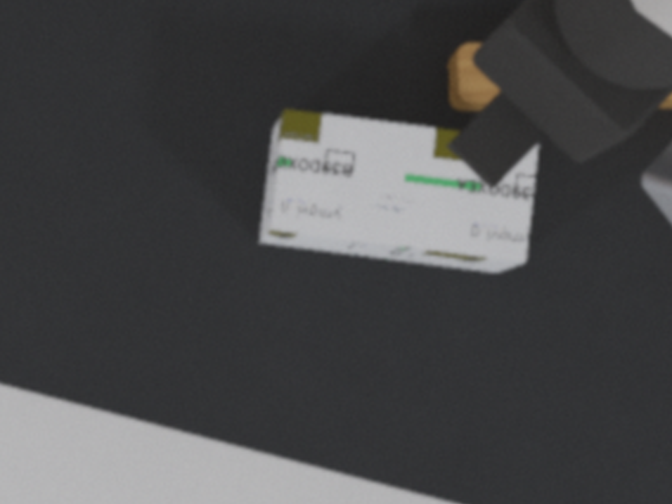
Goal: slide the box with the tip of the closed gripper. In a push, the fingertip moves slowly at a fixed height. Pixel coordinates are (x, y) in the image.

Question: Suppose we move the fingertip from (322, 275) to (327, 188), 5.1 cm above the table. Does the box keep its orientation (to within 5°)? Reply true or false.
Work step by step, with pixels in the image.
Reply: In the image, it goes mostly up.
The center of mass is at (394, 193). Projected to the push's height, it's at (400, 188).
The push's line passes left of the center of mass.
Pushing up, left of the center of mass, turns it clockwise.
Answer: false
